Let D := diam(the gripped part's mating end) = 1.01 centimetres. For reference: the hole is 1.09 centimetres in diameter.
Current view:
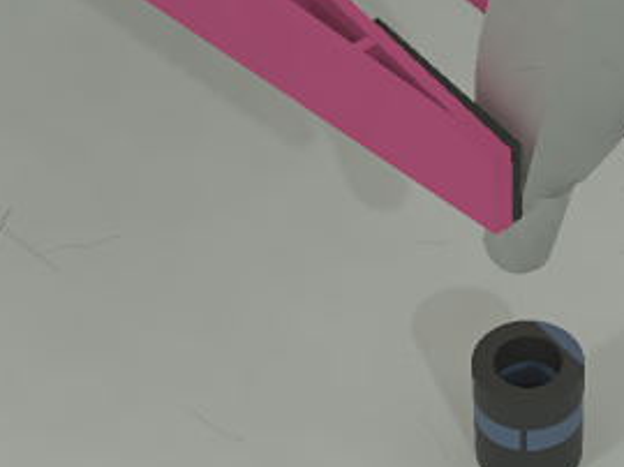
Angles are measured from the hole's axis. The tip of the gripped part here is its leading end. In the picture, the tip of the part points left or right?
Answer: left
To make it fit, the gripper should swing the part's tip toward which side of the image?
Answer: Right
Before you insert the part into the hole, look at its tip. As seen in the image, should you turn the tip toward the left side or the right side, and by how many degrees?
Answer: The right side, 10 degrees
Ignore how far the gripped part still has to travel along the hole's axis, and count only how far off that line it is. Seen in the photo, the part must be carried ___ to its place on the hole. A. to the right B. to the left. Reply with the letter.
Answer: A
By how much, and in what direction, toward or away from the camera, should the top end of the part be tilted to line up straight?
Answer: 13° away from the camera
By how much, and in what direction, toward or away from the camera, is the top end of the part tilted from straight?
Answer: 13° toward the camera
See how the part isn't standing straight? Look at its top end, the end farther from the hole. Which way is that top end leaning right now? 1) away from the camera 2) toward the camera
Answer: 2
